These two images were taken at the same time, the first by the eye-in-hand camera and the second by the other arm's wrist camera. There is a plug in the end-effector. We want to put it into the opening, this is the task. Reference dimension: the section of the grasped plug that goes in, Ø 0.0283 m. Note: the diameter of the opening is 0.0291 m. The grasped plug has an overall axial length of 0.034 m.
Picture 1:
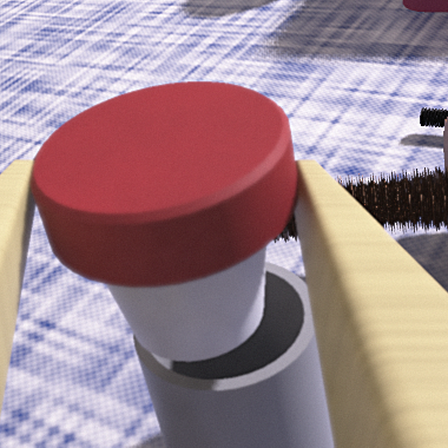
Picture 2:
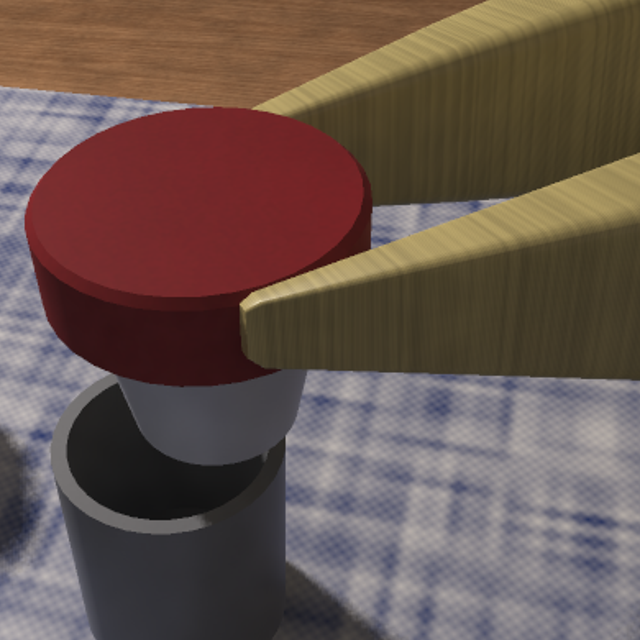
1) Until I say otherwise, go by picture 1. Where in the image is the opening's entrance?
(223, 318)

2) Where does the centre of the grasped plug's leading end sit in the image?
(197, 313)

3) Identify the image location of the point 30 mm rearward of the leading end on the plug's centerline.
(162, 164)

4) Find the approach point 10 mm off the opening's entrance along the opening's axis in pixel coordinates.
(214, 276)

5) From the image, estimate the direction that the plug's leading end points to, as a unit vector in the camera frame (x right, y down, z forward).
[0.20, 0.84, 0.50]

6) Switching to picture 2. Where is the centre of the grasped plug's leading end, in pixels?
(216, 403)

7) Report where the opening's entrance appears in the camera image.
(167, 439)

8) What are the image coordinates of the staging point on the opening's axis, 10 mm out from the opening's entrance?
(162, 389)

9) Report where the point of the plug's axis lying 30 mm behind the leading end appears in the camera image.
(199, 222)

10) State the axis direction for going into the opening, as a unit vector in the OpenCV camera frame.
[0.05, 0.72, 0.69]

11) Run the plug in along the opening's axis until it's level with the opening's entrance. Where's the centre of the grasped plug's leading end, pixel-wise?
(219, 444)

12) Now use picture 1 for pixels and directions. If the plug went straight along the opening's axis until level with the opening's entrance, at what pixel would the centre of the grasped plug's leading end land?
(206, 347)

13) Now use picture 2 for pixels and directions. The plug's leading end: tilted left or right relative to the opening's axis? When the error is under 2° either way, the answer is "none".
none

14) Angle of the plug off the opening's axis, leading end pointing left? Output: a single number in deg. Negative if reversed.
-1.2

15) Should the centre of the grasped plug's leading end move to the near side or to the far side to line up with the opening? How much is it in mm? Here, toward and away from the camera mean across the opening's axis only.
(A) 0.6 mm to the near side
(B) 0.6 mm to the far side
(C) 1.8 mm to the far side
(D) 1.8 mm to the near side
C

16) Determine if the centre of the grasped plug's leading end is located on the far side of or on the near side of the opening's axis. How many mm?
near side, 1.8 mm
